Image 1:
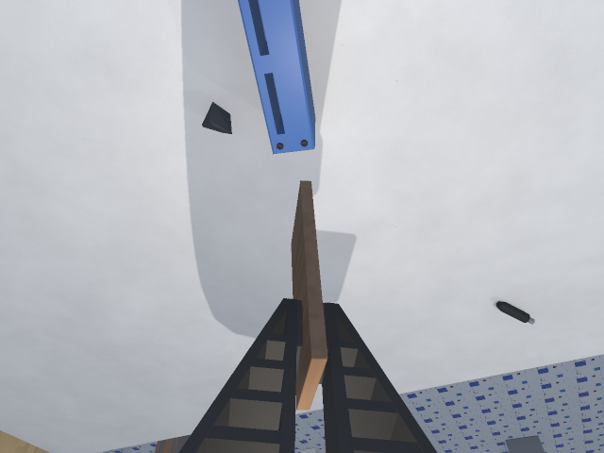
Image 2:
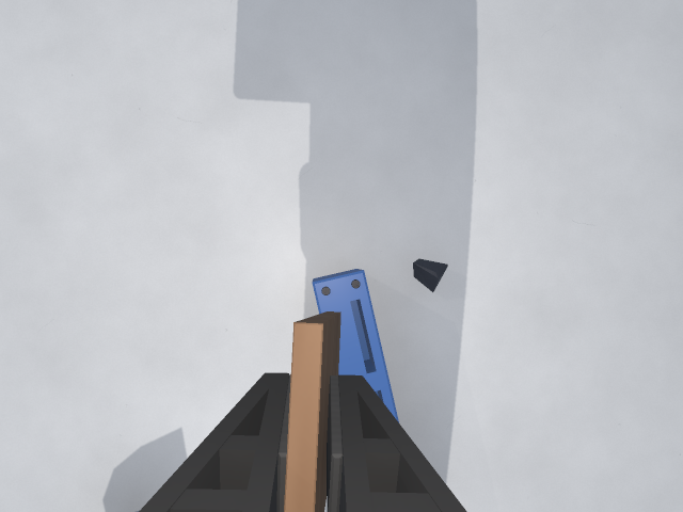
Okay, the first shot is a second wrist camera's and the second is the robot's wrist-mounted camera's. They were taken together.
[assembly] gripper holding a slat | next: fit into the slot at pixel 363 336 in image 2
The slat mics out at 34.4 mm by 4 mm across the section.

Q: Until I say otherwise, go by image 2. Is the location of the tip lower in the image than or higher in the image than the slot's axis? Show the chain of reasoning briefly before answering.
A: Tip at (331, 373), slot at (363, 336)
Gap along the axis ≈ 87.7 mm
Pushed straight in, it lands at (326, 327)
Its miss has a component of 9.0 px toward the top of the picture
Scale that way ≈ 2.12 px/mm
Offset = 9.0 / 2.12 = 4.2 mm
=> Higher
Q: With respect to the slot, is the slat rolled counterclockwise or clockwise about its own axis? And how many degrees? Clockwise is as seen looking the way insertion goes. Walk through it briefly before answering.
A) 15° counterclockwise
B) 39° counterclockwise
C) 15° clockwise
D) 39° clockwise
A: Across its tip, its midline runs from (324, 373) to (338, 374)
Matched to the slot, that would run from (324, 375) to (338, 372)
So it's rolled about 15° clockwise
=> C
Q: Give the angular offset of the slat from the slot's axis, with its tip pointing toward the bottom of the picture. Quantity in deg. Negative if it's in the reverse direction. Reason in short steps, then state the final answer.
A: Tip at (331, 373)
50 mm back along its center line: (314, 421)
If it were straight, that would be at (339, 448)
The difference has a component of 26.6 px toward the top of the picture
At about 5.98 px/mm, that's 26.6 / 5.98 = 4.4 mm
Its rear end leans asin(4.4 / 50) = 5° that way, so its tip points toward the bottom of the picture
=> 5
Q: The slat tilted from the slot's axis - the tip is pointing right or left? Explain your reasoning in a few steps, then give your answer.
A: Tip at (331, 373)
50 mm back along its center line: (314, 421)
If it were straight, that would be at (339, 448)
The difference has a component of 25.1 px left
At about 5.96 px/mm, that's 25.1 / 5.96 = 4.2 mm
Its rear end leans asin(4.2 / 50) = 5° that way, so its tip points right
=> Right
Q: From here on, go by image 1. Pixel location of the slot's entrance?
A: (275, 105)
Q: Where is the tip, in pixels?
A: (300, 214)
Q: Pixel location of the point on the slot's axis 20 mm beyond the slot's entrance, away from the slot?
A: (271, 121)
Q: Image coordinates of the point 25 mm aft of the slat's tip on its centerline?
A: (303, 265)
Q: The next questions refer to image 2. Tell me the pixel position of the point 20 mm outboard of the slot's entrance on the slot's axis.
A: (367, 344)
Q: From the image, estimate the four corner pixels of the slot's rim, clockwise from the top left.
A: (350, 301), (359, 298), (376, 371), (366, 373)
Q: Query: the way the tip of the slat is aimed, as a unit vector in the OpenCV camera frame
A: [0.04, 0.10, 0.99]
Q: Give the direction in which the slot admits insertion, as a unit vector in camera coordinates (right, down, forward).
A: [-0.05, 0.01, 1.00]
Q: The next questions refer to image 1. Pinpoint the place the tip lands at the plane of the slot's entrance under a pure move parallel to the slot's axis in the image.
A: (306, 115)
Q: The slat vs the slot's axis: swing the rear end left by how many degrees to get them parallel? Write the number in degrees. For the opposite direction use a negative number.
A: 5
